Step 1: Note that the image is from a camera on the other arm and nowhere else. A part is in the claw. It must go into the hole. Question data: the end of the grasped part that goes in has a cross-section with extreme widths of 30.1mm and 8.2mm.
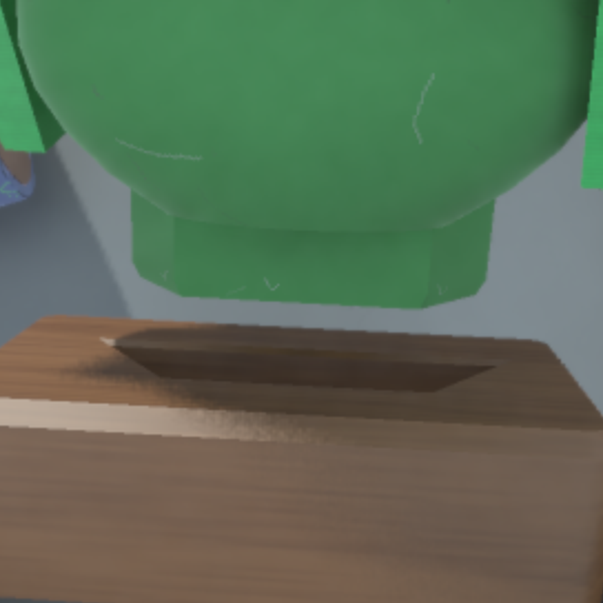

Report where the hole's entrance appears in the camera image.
[299, 366]

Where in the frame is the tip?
[302, 294]

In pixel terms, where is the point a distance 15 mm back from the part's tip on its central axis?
[311, 95]

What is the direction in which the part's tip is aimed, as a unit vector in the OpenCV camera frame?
[-0.04, 0.92, 0.38]

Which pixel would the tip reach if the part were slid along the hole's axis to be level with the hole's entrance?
[298, 375]

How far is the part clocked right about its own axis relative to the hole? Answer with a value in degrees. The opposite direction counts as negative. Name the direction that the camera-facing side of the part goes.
-1

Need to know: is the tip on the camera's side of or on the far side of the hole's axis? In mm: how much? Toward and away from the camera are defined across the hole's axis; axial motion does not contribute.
3.2 mm to the camera's side

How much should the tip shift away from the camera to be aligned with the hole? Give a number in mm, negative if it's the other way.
3.2

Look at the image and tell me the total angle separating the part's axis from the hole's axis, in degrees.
0

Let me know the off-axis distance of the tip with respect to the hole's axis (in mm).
3.2
